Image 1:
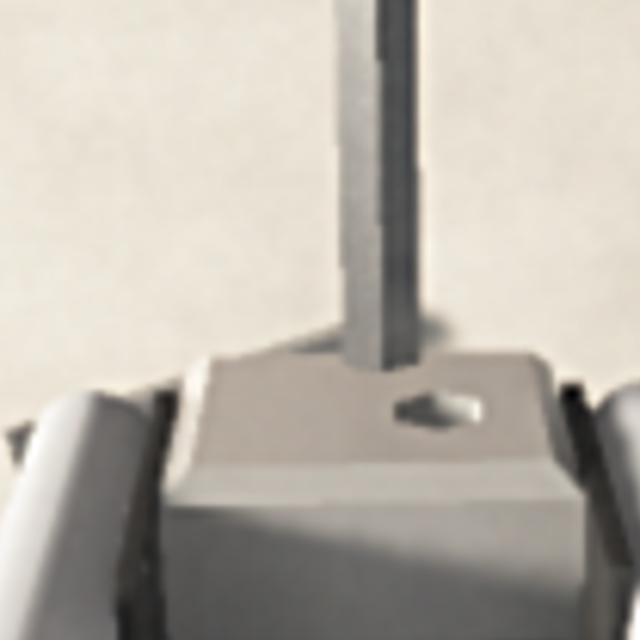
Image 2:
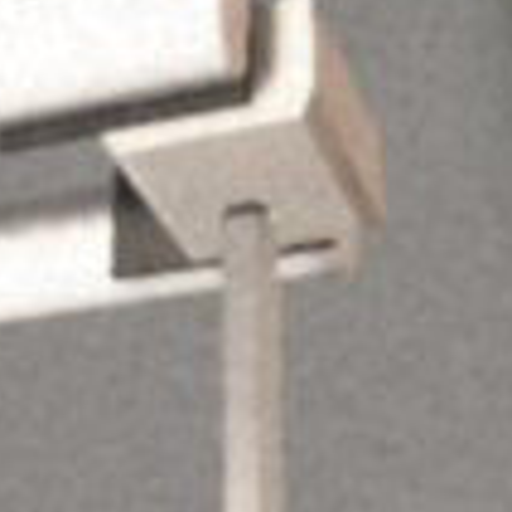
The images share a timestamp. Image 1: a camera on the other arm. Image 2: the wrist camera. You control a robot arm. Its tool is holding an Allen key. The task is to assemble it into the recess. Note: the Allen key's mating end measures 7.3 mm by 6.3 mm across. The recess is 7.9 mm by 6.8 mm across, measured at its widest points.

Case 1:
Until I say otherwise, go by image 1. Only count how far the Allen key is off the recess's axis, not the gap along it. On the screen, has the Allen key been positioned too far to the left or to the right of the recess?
It has been positioned too far to the left.
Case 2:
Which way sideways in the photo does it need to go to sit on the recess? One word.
right
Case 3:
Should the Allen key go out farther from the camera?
No
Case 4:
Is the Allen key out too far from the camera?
Yes
